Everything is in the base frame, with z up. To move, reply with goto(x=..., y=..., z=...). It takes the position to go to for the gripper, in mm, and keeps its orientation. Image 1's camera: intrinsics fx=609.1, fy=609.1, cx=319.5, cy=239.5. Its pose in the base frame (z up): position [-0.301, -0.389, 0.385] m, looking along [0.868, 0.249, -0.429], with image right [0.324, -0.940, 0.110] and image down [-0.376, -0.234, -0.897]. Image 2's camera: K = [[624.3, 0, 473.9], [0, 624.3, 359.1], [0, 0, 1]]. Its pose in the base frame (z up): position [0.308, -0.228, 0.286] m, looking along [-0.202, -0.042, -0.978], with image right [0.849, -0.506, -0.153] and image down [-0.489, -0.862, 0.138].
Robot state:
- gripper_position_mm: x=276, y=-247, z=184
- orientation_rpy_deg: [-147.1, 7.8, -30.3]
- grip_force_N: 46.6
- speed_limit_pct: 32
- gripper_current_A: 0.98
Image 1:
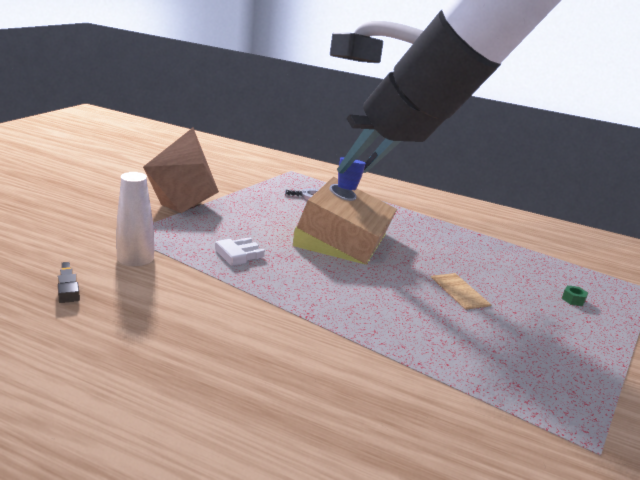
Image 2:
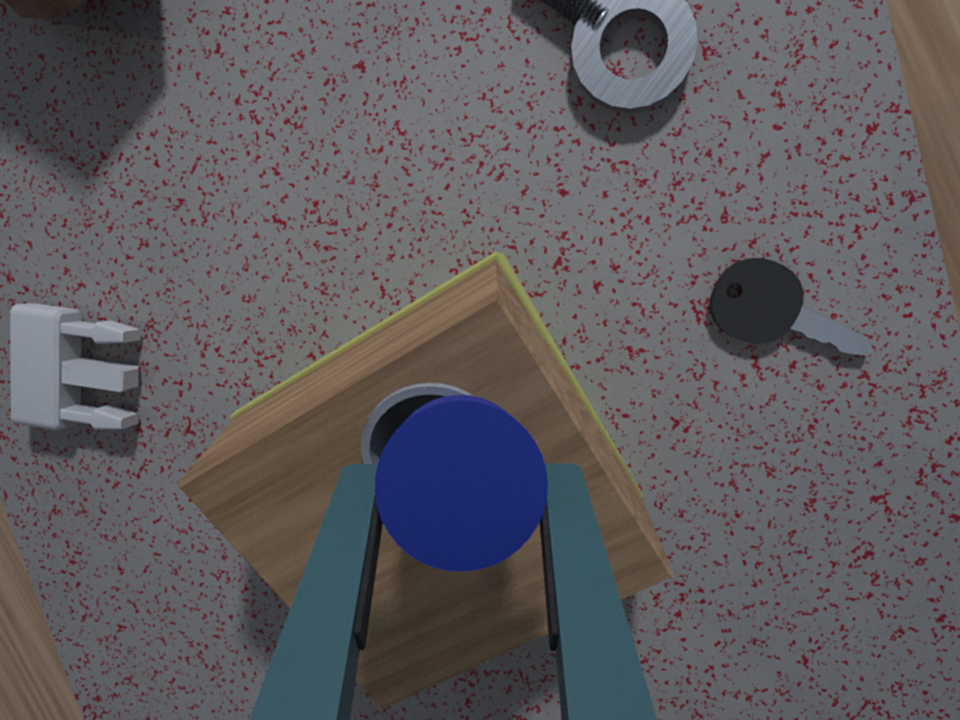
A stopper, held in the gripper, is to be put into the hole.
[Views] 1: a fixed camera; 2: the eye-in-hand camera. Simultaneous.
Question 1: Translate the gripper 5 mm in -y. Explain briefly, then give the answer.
Now at x=276, y=-247, z=184
Move by x=0, y=-5, z=0
x: 276 + 0 = 276
y: -247 - 5 = -252
z: 184 + 0 = 184
Answer: goto(x=276, y=-252, z=184)
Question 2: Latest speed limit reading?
32%
